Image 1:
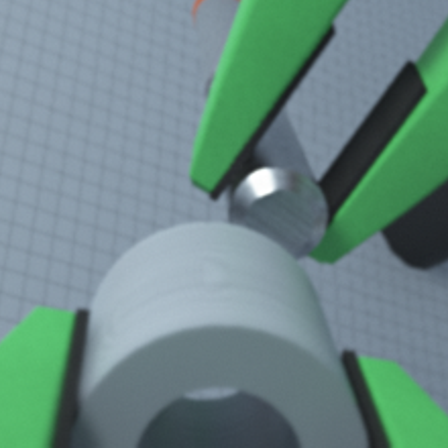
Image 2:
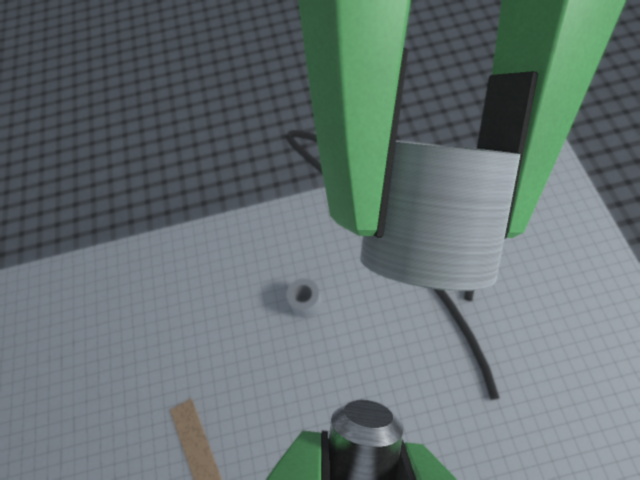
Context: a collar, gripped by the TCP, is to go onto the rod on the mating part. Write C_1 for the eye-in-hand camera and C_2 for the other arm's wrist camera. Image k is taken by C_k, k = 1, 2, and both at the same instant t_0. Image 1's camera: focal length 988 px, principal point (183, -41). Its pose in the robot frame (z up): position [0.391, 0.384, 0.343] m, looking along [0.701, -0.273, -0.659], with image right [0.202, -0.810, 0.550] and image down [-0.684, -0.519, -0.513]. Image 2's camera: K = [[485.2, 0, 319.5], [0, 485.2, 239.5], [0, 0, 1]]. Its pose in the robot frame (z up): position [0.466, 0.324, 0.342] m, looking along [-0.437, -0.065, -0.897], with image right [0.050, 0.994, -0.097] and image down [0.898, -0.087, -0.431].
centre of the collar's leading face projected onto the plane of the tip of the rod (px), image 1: (198, 235)
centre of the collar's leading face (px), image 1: (206, 335)
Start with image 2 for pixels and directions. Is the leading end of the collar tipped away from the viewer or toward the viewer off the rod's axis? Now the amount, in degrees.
0.6° away
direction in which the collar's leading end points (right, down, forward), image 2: [-0.10, 0.97, 0.23]
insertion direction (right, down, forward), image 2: [-0.10, 0.97, 0.22]
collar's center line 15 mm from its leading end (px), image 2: (439, 182)
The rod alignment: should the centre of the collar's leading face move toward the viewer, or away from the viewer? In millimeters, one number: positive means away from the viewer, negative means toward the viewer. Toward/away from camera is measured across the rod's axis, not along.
-7.9
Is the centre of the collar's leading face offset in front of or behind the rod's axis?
behind
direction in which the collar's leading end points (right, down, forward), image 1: [-0.02, -0.11, 0.99]
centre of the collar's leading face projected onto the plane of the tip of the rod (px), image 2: (405, 397)
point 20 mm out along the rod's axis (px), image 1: (300, 297)
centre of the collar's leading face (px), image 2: (426, 268)
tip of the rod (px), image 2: (368, 413)
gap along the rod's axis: 24.9 mm
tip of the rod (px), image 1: (279, 222)
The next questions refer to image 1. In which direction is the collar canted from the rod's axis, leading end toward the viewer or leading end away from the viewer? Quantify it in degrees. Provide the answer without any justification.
0.3° away
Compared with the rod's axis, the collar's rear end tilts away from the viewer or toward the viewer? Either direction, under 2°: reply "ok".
ok
